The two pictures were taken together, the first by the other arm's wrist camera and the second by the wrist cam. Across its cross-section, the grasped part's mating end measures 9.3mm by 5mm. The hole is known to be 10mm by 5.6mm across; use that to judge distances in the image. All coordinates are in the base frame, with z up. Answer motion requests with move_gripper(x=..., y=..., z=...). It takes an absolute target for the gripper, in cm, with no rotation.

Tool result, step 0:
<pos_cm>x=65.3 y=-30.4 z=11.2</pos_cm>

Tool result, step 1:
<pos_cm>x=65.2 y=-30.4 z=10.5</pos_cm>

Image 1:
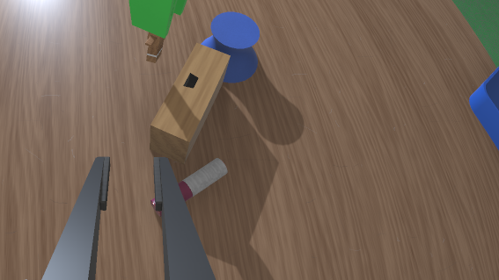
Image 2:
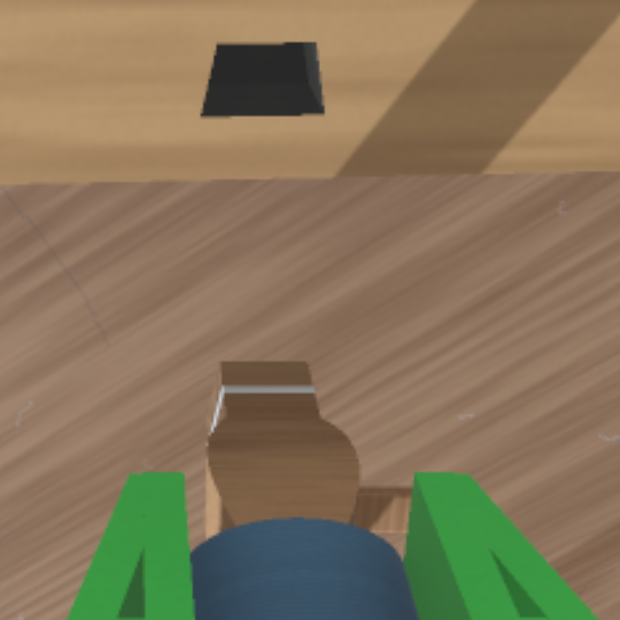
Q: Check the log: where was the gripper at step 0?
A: x=65.3 y=-30.4 z=11.2
